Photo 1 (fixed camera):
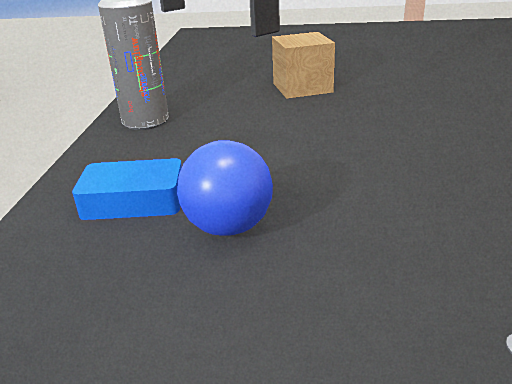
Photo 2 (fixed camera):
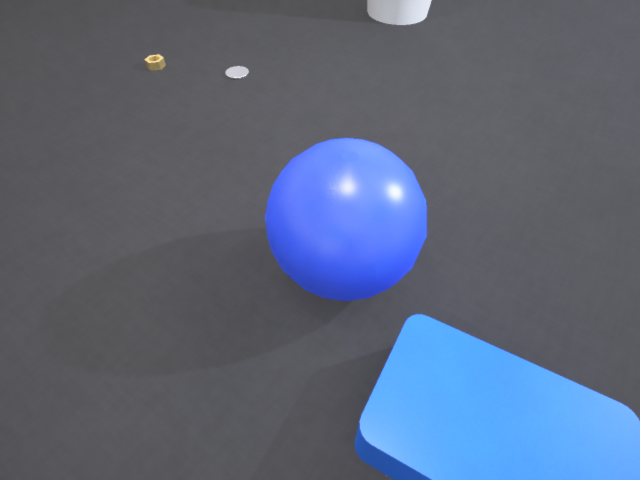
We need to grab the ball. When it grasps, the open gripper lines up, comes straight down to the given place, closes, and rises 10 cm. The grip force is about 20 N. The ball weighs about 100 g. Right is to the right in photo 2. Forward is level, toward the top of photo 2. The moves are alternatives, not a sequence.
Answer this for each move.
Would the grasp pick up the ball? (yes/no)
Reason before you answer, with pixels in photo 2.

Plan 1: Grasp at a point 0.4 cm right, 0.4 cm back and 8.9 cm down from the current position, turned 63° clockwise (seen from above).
Open fingertips: (242, 217) and (447, 126)
Their height above the table: 6.3 cm
Way in: clear.
The fingers overlap it by 0.6 cm from their tips.
They meet a corner or a slope.
That's too steep for friction to hold.
Answer: no

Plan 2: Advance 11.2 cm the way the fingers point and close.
Open fingertips: (330, 137) and (363, 299)
Their height above the table: 3.9 cm
Way in: clear.
The fingers overlap it by 2.9 cm from their tips.
Width at the pads: 6.6 cm
Once gripped, the pads press on it about 10° from head-on.
Weight: about 100 g
Center of mass: (345, 220), 0.0 cm horizontally from the middle of where it's gripped
The pads can hold that.
Answer: yes

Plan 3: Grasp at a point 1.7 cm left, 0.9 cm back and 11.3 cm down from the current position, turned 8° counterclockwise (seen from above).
Open fingertips: (281, 151) and (334, 319)
Their height above the table: 3.8 cm
Way in: clear.
The fingers overlap it by 2.8 cm from their tips.
Width at the pads: 6.3 cm
Once gripped, the pads press on it about 20° from head-on.
Weight: about 100 g
Center of mass: (345, 220), 1.9 cm horizontally from the middle of where it's gripped
The pads can hold that.
Answer: yes
